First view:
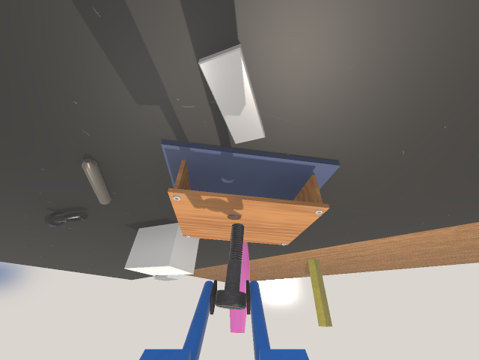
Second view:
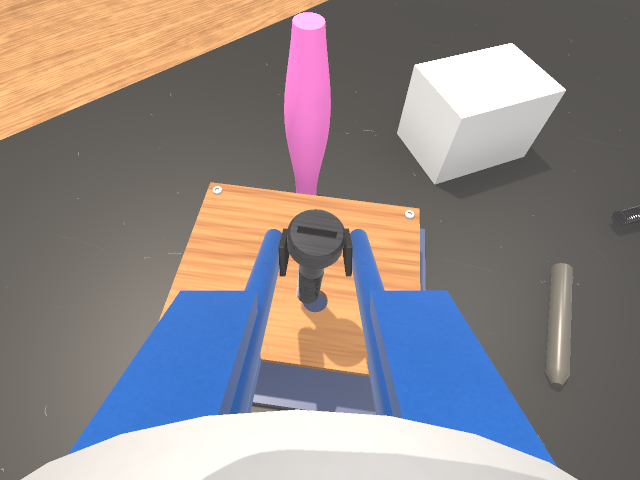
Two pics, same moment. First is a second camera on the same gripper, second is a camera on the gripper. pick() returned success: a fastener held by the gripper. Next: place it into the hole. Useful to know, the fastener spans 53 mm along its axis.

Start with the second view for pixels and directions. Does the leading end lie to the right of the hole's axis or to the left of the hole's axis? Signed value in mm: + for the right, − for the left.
-3.5

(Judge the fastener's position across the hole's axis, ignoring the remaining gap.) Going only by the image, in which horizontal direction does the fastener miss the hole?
Leftward

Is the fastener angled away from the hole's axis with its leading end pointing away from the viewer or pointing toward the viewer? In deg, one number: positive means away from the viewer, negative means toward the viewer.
4

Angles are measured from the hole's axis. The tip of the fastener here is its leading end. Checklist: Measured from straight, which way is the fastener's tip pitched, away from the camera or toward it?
The tip is pitched 4° away from the camera.

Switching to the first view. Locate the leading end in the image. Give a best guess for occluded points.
[238, 226]

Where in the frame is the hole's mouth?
[234, 217]

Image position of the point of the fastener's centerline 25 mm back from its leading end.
[234, 259]

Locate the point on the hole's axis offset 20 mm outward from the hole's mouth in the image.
[232, 241]

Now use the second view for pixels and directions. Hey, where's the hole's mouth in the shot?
[315, 300]

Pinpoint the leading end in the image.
[307, 293]

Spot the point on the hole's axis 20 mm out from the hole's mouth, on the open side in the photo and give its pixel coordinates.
[316, 279]

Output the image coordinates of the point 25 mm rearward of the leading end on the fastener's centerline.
[311, 269]

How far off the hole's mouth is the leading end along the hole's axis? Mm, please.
7.6 mm

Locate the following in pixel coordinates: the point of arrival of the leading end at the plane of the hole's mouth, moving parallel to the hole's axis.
[307, 300]

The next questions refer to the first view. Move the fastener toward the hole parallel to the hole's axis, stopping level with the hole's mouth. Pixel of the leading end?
[238, 217]

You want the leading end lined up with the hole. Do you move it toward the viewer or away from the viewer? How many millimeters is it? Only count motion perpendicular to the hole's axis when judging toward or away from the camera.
0.4 mm away
